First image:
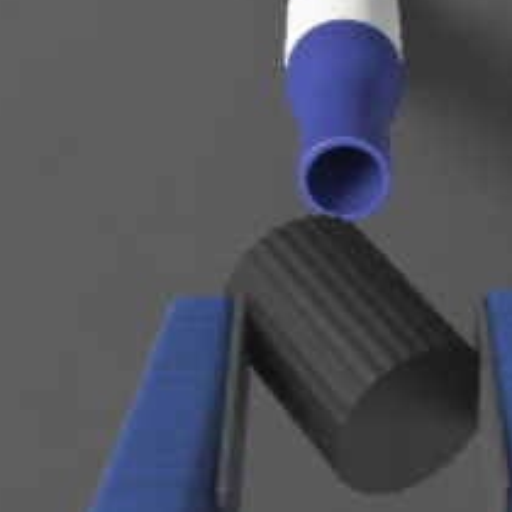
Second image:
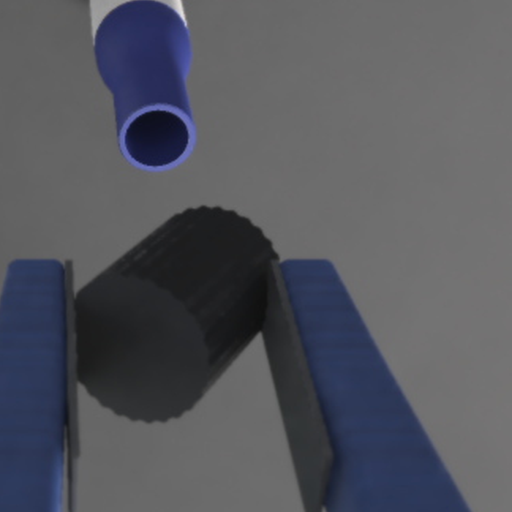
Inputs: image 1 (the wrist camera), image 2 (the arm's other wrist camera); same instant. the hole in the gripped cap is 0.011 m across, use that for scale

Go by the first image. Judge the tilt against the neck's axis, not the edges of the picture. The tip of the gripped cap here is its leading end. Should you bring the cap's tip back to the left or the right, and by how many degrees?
The right, 30°
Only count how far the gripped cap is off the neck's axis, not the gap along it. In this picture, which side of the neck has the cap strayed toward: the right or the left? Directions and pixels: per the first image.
It has strayed toward the left.
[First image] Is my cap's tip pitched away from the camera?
No.
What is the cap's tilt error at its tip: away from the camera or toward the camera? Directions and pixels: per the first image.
The tip is off by 10° toward the camera.
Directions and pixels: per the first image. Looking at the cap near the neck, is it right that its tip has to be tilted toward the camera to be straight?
No
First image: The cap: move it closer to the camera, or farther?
Farther
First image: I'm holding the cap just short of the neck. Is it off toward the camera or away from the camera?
It's off toward the camera.
